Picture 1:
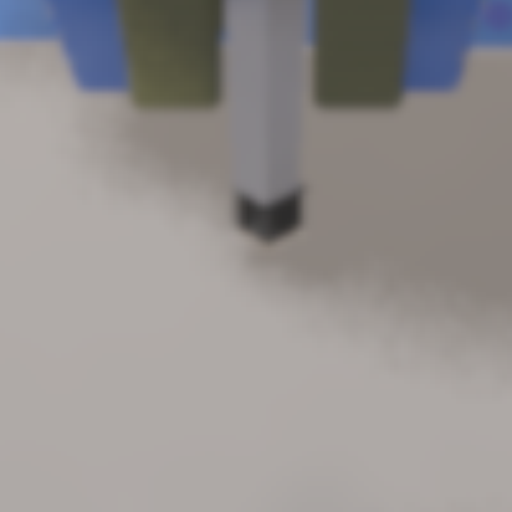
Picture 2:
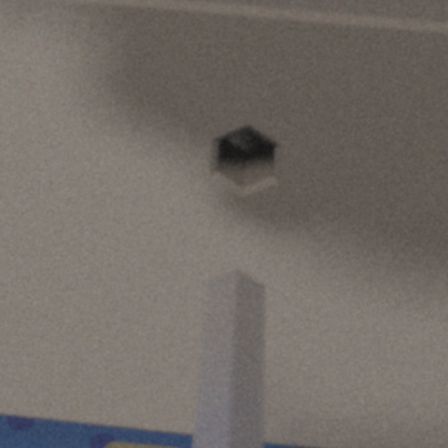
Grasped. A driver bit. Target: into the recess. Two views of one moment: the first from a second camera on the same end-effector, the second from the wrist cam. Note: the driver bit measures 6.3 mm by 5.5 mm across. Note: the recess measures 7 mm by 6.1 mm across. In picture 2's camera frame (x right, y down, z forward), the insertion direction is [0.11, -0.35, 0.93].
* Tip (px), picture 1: (266, 171)
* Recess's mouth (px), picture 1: (269, 208)
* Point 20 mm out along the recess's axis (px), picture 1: (266, 138)
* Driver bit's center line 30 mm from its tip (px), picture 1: (266, 36)
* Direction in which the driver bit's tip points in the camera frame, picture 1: [-0.02, 0.42, 0.91]
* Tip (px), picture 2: (235, 296)
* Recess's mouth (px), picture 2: (245, 161)
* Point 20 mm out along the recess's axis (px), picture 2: (238, 247)
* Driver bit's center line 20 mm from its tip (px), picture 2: (229, 416)
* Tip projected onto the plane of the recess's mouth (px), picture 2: (243, 193)
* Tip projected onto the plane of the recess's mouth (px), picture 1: (269, 247)

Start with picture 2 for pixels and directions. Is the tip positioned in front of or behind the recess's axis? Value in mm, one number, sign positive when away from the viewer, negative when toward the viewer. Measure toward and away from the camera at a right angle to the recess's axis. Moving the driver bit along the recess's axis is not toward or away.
3.8
